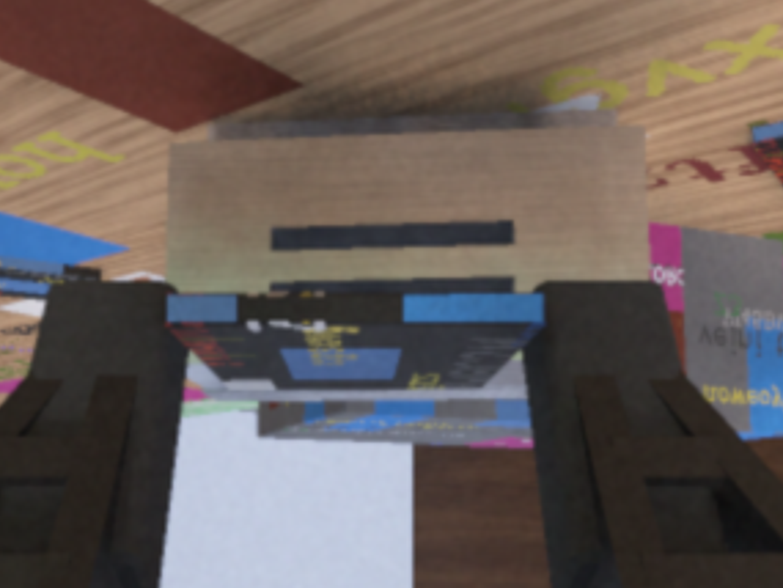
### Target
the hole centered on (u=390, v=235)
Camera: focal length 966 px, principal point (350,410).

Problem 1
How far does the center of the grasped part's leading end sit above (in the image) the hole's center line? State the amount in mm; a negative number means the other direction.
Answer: -14.8
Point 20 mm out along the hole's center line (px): (376,161)
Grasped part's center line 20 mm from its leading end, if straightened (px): (330,339)
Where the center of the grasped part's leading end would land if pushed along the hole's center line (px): (357,382)
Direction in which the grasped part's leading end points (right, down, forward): [0.00, 0.11, 0.99]
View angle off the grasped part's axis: 8°

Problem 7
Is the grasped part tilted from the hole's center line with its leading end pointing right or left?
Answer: Left

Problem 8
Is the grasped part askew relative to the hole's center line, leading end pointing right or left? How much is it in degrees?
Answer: 5° left
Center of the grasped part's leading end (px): (355,378)
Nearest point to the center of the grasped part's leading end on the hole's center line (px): (389,227)
